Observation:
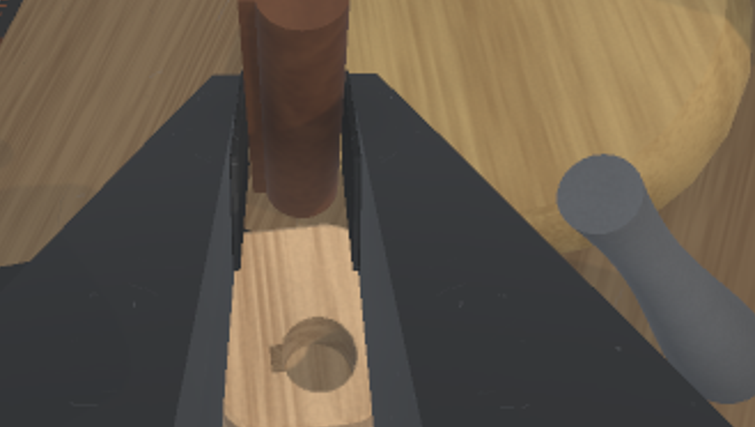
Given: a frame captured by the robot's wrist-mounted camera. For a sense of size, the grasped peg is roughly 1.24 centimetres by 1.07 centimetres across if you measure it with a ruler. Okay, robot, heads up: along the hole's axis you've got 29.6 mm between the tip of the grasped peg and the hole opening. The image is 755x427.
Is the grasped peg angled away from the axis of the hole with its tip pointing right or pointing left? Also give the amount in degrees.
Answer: 0°

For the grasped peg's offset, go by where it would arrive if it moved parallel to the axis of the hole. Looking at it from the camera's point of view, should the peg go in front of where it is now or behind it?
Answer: front

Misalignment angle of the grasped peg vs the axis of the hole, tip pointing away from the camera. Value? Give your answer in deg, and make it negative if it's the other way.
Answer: +1

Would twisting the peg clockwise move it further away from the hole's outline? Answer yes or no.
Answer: Yes

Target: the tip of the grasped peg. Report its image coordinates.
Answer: (301, 184)

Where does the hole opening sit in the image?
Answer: (318, 353)

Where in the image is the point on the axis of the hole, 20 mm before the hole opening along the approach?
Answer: (321, 305)

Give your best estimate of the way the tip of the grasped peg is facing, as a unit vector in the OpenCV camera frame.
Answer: [0.03, 0.59, 0.81]

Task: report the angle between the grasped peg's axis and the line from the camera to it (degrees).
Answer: 27

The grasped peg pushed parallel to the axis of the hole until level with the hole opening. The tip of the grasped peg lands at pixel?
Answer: (300, 268)

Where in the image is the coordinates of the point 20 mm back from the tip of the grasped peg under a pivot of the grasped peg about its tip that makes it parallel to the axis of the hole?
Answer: (302, 111)

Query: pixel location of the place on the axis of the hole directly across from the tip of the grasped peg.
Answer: (322, 278)
